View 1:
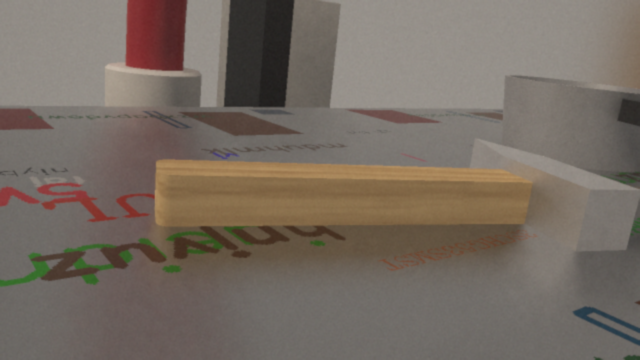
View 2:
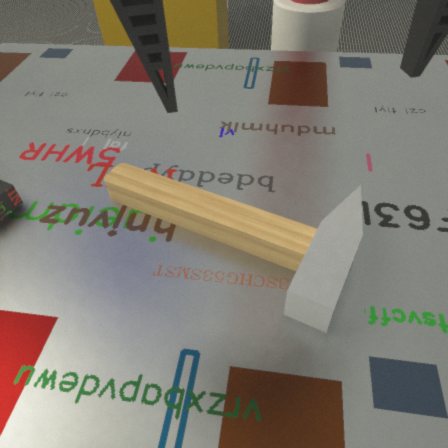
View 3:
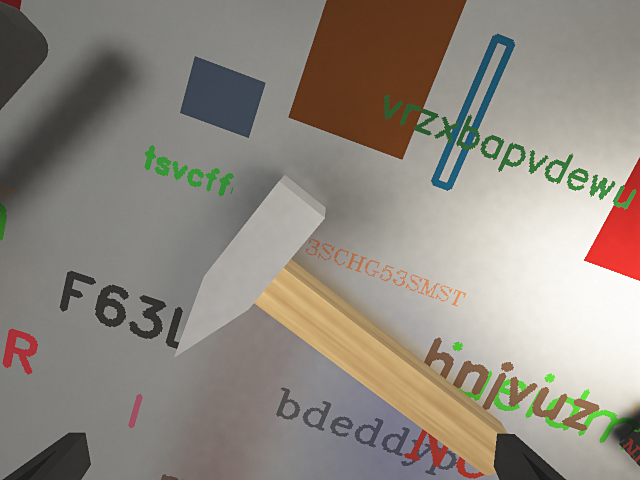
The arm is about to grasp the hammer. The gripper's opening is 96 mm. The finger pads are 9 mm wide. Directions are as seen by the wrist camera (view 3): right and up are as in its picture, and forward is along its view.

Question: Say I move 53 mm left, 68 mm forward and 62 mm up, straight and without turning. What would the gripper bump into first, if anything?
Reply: Nothing
